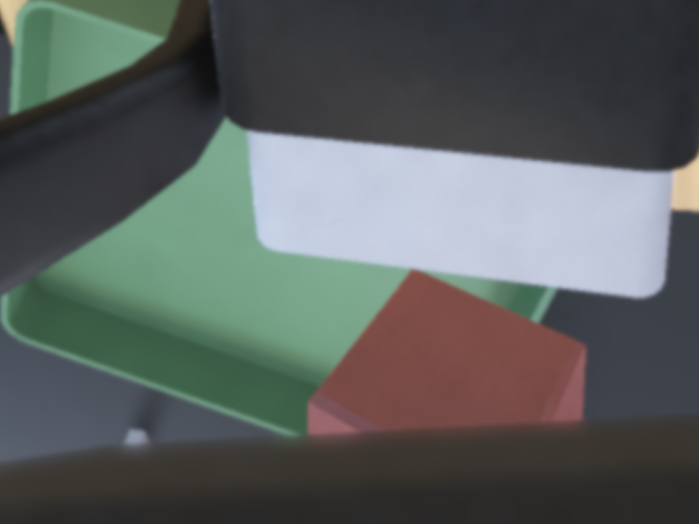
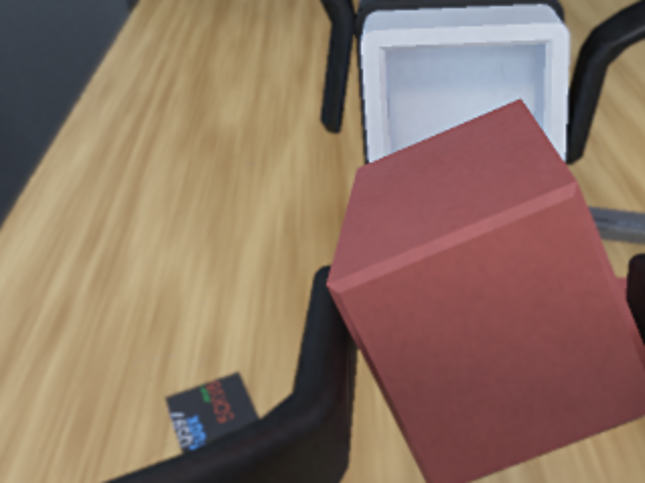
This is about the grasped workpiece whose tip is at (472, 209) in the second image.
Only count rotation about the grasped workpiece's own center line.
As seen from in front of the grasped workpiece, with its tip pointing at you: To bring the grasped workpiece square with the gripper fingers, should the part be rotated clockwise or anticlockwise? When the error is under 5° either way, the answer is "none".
anticlockwise
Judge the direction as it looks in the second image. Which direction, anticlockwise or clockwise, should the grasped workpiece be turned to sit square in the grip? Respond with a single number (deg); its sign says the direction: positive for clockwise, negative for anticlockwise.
21
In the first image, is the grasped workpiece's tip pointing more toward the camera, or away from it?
toward
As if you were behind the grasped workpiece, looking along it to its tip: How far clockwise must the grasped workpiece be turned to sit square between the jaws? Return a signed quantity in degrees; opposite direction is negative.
21
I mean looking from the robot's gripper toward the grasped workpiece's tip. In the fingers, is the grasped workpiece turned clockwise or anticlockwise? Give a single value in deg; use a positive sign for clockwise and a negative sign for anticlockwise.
-21
